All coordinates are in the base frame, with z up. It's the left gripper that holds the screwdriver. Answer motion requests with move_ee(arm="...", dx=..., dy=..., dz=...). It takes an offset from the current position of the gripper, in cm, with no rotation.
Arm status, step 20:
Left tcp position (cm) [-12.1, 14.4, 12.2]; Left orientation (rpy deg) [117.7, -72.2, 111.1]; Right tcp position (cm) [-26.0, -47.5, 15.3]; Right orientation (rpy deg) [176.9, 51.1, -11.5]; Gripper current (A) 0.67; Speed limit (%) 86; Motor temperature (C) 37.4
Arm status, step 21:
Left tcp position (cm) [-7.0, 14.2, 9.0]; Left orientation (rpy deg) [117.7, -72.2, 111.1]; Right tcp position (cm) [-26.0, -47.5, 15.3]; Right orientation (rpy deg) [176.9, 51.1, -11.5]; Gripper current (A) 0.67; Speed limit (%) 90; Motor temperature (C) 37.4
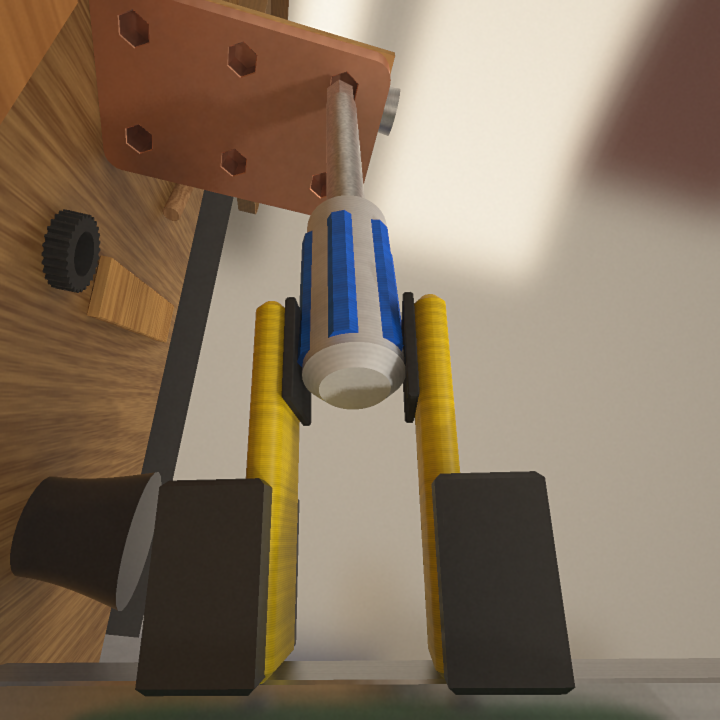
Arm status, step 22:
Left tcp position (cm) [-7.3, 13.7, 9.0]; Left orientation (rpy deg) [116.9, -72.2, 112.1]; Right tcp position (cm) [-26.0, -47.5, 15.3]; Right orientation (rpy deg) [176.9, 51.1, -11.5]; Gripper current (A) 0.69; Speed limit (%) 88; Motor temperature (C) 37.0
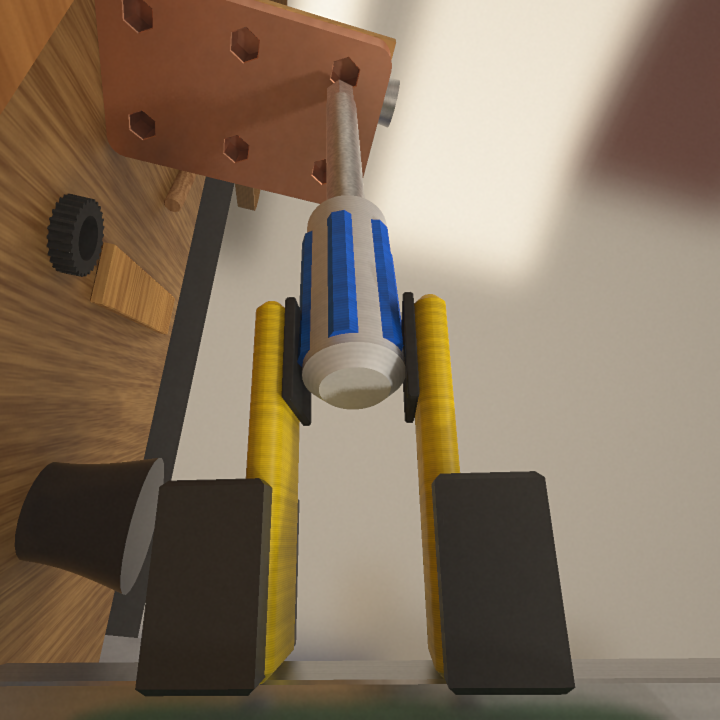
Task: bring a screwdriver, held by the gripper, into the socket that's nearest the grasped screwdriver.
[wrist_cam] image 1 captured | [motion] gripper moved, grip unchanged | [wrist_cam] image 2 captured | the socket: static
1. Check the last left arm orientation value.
[116.9, -72.2, 112.1]
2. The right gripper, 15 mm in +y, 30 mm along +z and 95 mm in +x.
move_ee(arm="right", dx=9.5, dy=1.5, dz=3.0)
